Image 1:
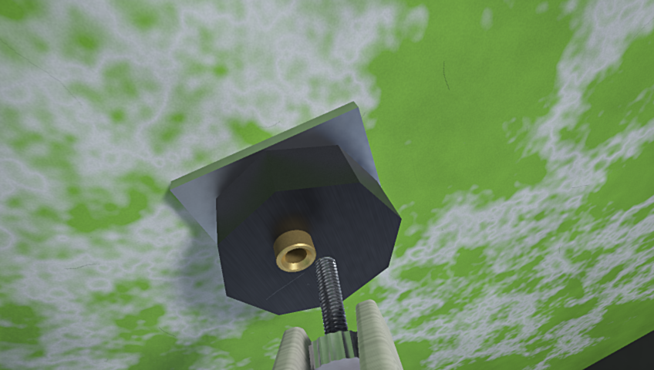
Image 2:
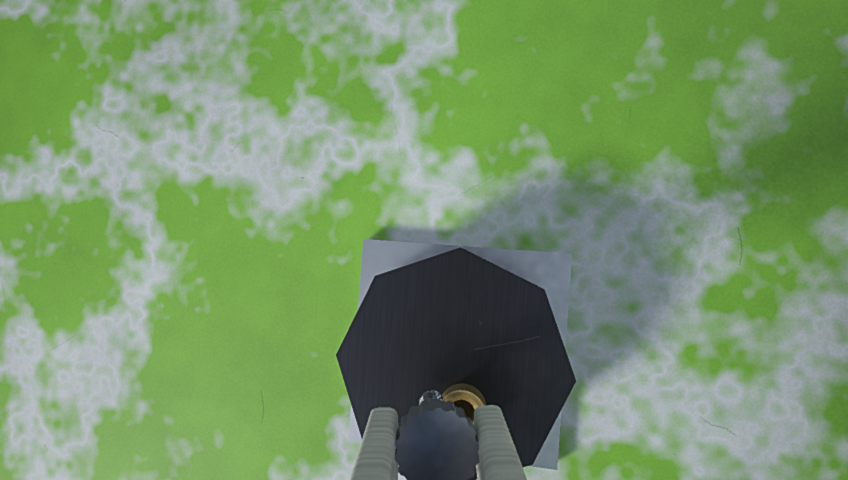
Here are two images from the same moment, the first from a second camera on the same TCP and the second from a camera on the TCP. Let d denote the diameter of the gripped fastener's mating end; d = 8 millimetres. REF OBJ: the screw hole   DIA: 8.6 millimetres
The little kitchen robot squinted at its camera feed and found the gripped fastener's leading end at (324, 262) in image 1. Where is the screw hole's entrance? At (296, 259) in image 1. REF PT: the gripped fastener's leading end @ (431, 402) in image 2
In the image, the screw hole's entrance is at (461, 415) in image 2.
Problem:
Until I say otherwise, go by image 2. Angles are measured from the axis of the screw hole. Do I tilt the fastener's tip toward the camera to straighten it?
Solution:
Yes.

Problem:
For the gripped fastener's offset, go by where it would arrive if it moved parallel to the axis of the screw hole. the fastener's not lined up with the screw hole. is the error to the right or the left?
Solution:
to the left

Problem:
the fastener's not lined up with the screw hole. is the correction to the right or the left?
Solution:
to the right

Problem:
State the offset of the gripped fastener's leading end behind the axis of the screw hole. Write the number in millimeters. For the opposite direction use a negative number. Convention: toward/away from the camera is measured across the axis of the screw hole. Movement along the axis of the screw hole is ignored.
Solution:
-2.3

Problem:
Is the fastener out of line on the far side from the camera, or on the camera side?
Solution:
On the camera side, 2.3 mm.

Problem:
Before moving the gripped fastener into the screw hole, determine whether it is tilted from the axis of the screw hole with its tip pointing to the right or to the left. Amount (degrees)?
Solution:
Left, 8 degrees

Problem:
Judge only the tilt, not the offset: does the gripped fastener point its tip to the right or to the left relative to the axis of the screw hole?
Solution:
Left
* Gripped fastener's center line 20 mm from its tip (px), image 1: (333, 312)
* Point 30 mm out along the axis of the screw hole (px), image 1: (316, 331)
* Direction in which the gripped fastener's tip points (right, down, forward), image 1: [-0.14, -0.69, 0.71]
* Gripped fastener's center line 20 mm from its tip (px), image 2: (434, 424)
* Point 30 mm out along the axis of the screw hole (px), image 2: (455, 458)
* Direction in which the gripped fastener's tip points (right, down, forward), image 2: [-0.01, 0.06, 1.00]
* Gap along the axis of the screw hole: 3.7 mm
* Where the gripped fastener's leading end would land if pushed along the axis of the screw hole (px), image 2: (433, 398)
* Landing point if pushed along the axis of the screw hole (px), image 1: (322, 255)

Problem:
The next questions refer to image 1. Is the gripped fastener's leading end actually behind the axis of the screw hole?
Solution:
Yes
